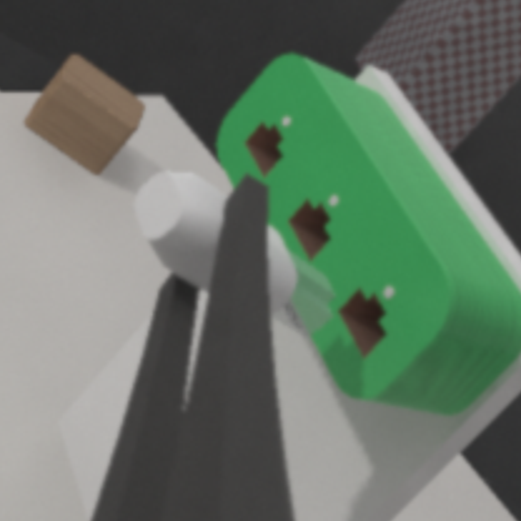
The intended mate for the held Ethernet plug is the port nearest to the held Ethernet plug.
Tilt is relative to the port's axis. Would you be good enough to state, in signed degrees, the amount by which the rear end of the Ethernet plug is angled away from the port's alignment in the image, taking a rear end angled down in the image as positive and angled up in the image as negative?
-12°

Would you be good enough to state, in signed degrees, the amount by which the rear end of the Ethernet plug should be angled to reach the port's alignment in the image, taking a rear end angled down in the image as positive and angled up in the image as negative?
+12°

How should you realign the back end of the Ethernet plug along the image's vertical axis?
Tilt it down

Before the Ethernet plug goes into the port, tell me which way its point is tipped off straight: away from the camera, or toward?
Away

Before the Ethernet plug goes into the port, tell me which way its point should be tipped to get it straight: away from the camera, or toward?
Toward

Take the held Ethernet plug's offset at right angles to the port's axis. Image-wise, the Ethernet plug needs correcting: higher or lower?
Lower

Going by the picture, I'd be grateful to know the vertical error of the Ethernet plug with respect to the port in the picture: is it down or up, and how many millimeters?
Up, 0.8 mm

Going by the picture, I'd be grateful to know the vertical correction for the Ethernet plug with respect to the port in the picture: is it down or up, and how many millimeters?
Down, 0.8 mm

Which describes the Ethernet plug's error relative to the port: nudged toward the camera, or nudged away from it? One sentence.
It's nudged away from the camera.
